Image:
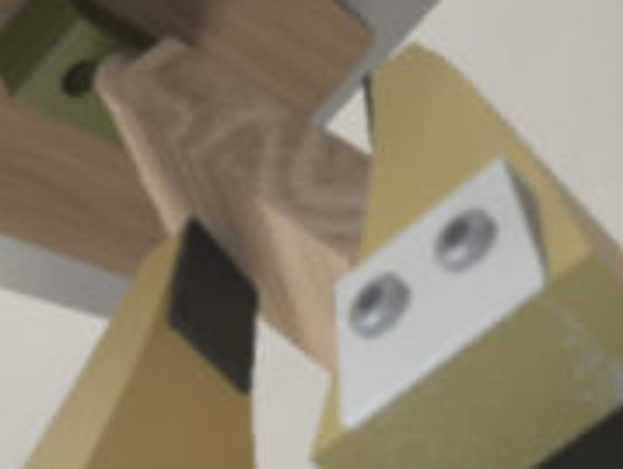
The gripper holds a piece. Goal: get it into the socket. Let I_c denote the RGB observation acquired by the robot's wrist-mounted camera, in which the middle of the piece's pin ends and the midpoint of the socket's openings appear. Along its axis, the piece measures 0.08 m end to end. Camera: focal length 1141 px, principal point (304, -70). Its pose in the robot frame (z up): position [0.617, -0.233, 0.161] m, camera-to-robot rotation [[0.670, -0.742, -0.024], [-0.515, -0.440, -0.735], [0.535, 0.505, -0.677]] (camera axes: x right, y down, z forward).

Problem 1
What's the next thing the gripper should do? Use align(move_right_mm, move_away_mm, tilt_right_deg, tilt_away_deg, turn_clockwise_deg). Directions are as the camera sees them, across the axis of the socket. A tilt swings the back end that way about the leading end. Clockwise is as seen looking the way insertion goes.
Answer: align(1.4, -2.0, -14, 5, -27)
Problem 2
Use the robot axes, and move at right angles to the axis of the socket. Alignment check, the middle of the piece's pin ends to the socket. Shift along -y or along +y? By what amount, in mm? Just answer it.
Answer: 1 mm +y
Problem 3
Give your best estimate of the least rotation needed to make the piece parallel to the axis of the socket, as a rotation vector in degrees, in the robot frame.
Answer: [0, -15, 0]
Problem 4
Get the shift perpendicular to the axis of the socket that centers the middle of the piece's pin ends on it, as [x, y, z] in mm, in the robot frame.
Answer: [1.9, 1.5, 0.0]
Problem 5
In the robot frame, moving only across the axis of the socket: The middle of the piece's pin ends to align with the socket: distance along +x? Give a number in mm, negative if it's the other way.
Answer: +2
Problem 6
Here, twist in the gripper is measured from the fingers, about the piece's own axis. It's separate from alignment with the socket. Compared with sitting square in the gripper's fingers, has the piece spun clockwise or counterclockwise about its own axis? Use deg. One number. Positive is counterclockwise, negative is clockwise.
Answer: -29
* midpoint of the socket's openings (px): (129, 102)
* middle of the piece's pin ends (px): (132, 121)
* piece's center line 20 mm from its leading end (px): (206, 172)
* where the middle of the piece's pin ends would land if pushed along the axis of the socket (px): (126, 113)
